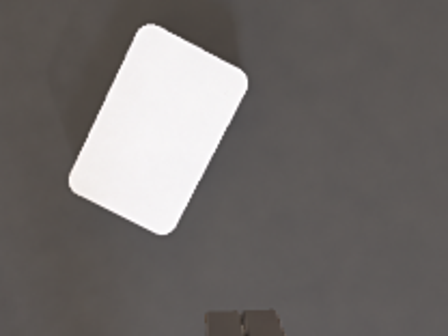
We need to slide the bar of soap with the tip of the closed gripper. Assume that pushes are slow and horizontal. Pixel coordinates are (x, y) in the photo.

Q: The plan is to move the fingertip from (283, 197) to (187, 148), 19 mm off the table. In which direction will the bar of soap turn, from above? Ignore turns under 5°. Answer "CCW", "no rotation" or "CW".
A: no rotation

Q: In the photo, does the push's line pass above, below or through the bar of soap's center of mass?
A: Through it
